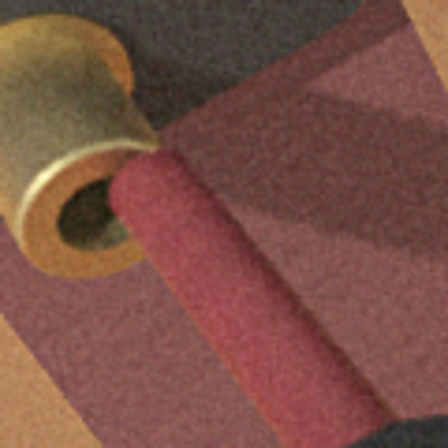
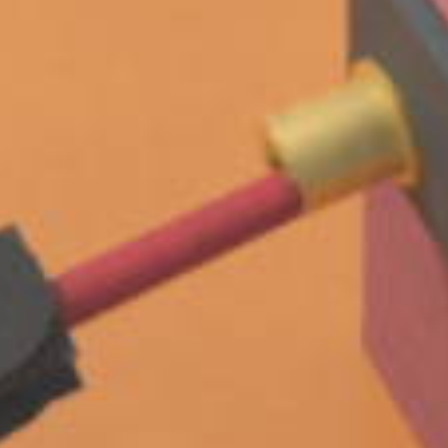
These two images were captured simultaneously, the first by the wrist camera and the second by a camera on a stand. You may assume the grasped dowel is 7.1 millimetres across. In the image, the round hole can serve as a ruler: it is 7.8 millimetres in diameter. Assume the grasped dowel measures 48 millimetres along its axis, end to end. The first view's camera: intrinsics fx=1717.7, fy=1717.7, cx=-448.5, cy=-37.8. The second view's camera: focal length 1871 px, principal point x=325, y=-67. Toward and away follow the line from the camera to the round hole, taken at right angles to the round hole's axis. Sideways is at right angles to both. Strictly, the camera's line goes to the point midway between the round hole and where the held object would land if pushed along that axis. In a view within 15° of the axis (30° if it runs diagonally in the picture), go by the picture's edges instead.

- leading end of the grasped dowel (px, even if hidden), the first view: x=148, y=182
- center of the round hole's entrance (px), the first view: x=103, y=214
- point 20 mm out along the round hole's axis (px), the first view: x=214, y=392
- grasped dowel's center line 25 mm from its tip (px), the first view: x=318, y=402
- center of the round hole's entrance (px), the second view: x=277, y=170
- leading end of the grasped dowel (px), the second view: x=290, y=192
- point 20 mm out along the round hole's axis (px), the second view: x=139, y=230
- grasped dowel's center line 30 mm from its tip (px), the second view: x=81, y=293
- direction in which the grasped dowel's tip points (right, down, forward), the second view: [0.87, -0.38, 0.31]
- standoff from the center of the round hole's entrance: 0.3 mm
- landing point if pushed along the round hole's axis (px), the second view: x=292, y=191
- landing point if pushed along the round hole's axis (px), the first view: x=147, y=180
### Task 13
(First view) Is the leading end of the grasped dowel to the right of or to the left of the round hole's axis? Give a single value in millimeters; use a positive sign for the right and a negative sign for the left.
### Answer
4.4
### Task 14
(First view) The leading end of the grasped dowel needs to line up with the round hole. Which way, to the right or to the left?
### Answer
left
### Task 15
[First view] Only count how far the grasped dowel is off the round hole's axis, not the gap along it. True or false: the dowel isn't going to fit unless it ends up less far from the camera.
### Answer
False
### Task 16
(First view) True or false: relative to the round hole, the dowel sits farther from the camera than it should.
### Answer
False
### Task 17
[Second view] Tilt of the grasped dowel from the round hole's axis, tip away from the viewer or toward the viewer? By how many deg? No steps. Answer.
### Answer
away, 1 degree
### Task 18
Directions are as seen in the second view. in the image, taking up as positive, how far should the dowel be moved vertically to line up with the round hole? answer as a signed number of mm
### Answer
+3.4 mm
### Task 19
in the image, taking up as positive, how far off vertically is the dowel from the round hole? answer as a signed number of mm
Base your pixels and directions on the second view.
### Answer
-3.4 mm
